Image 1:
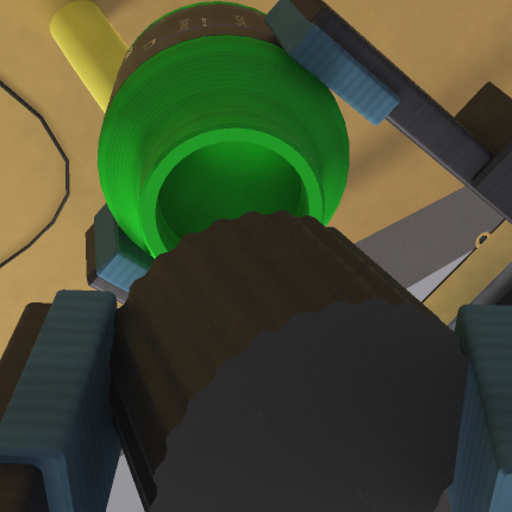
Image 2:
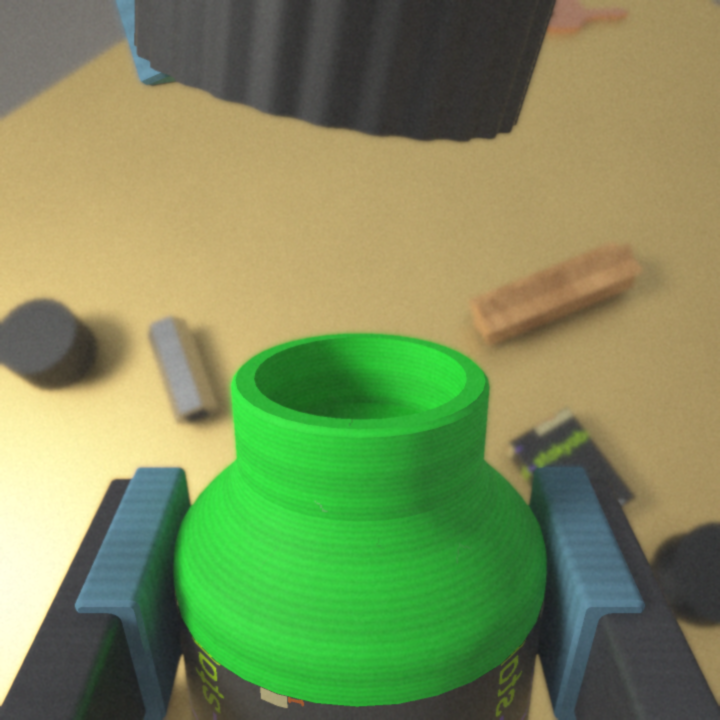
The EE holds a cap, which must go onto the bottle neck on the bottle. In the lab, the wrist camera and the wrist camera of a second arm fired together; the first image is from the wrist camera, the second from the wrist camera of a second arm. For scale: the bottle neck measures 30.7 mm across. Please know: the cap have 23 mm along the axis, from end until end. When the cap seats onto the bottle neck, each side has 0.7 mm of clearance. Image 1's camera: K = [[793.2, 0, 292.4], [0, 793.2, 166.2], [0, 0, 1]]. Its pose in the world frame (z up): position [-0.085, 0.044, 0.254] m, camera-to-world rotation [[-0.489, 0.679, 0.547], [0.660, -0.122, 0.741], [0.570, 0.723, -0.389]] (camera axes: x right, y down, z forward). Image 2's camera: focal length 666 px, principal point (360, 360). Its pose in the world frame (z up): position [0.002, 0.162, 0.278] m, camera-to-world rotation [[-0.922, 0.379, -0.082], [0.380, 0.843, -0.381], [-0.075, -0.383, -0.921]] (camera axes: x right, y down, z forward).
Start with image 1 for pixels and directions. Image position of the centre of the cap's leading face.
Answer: (248, 345)

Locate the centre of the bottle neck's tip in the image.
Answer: (233, 213)

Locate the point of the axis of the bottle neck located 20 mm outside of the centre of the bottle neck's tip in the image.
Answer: (241, 272)

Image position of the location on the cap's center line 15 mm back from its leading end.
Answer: (297, 416)

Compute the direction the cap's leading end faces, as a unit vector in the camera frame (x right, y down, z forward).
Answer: [-0.41, -0.33, 0.85]

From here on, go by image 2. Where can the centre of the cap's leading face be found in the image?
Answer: (333, 76)

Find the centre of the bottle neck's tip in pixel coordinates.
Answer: (360, 372)

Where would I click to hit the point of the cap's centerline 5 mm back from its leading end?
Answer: (342, 21)

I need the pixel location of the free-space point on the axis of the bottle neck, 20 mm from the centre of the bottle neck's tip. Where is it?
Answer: (360, 202)

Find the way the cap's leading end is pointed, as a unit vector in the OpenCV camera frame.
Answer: [-0.19, 0.81, 0.55]

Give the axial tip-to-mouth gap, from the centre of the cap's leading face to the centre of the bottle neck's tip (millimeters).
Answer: 32.6 mm

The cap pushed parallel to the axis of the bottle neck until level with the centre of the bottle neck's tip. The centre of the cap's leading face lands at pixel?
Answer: (336, 380)

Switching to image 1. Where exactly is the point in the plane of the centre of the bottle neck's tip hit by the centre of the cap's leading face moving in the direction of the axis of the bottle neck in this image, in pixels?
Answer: (233, 233)

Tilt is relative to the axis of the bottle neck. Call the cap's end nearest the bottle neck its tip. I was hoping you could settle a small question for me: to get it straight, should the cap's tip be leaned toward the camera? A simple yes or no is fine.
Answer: No

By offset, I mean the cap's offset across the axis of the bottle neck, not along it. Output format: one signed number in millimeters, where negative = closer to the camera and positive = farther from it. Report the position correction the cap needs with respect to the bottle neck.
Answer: -3.6

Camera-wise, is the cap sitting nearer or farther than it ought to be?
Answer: farther

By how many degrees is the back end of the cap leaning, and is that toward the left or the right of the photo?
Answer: 16.8°, toward the right.

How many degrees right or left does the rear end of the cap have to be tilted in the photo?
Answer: 16.8° left.

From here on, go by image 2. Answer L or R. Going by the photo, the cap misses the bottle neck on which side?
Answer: L

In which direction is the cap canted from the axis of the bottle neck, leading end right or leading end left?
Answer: Left

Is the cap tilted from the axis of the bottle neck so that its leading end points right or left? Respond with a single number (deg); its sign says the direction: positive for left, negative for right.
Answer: 10.8
